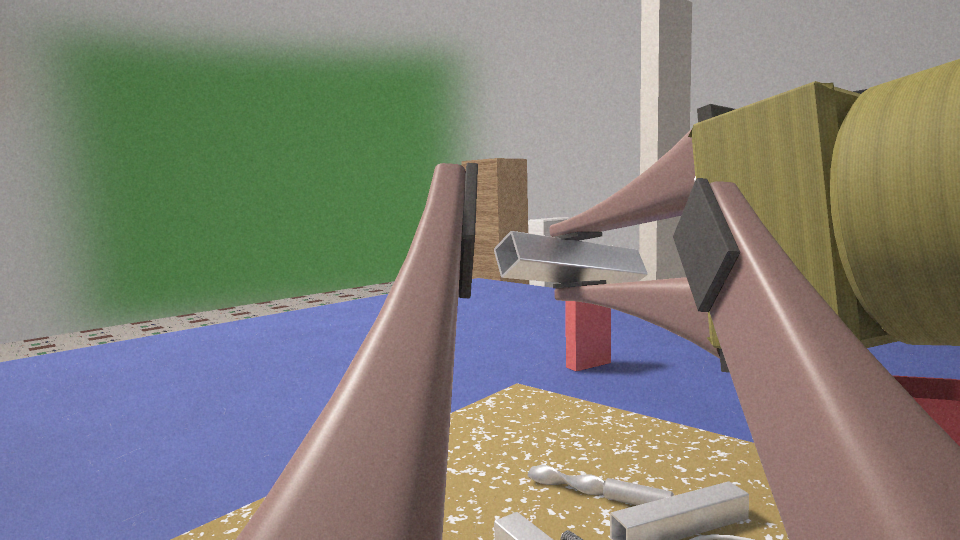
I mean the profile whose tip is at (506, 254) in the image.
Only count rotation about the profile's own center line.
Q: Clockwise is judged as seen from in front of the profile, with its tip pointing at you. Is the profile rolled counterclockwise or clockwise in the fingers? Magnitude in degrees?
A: counterclockwise, 26.4°
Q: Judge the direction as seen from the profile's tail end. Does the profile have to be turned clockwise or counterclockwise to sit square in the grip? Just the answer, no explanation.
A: counterclockwise
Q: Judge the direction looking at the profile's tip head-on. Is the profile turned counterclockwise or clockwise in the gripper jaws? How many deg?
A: counterclockwise, 26.4°
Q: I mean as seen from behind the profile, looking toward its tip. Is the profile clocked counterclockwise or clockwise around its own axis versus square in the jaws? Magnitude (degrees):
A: clockwise, 26.4°
